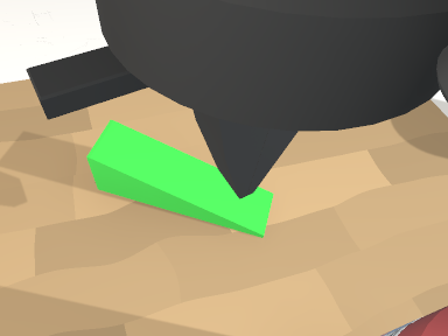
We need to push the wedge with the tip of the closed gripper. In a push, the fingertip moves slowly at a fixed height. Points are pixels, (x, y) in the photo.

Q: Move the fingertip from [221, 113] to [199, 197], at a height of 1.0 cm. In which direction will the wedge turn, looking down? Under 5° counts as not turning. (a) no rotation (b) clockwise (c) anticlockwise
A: b
